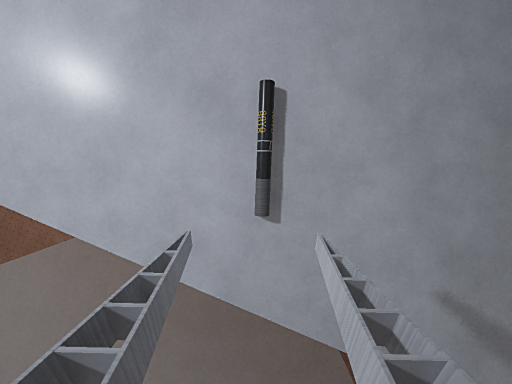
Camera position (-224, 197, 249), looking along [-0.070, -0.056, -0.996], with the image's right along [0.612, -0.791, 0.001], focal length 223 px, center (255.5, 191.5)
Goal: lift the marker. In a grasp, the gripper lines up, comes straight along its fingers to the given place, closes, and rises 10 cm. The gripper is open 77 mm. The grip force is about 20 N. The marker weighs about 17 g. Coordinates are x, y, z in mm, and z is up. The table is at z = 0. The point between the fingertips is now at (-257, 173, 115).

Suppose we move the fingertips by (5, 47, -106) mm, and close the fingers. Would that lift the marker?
No
